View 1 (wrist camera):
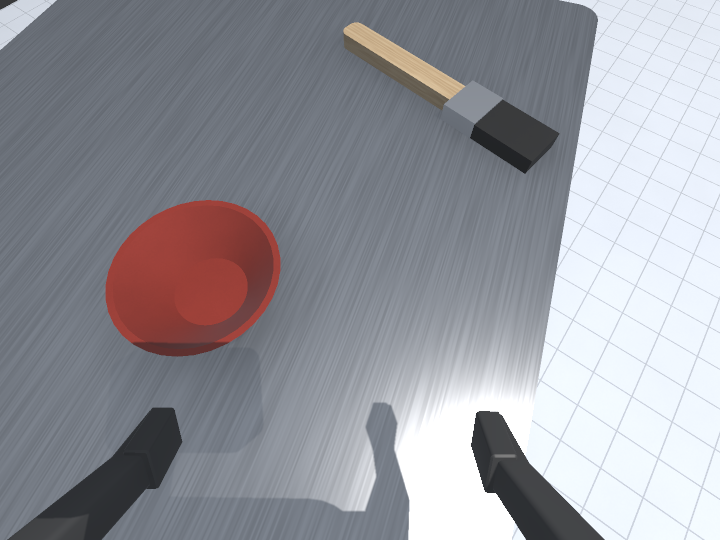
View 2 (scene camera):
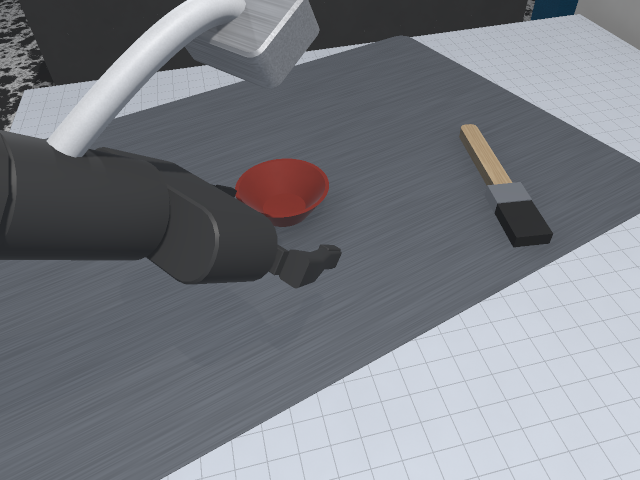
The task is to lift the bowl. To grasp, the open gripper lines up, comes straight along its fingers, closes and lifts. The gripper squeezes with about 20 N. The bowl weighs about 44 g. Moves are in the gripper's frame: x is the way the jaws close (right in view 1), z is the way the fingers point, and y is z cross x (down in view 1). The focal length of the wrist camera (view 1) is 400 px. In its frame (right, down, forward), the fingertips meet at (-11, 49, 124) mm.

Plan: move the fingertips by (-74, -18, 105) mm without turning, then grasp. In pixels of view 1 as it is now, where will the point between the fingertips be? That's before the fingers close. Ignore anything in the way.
(204, 247)

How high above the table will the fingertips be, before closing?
23 mm

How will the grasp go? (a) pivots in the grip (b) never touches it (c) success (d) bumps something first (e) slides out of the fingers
c

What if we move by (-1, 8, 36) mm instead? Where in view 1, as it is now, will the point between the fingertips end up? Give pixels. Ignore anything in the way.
(332, 373)

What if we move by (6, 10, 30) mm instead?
(348, 386)

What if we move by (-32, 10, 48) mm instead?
(262, 357)

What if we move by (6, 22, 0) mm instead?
(344, 476)
